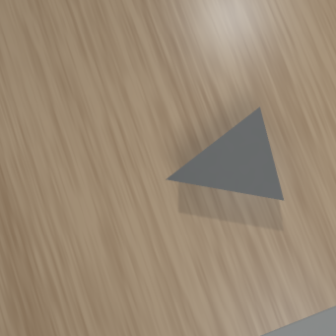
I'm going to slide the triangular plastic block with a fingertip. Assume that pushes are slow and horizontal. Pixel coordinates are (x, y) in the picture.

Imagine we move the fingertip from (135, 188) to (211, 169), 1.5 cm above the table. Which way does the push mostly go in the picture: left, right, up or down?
right

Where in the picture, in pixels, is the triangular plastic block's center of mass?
(237, 163)

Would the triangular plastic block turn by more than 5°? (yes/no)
no
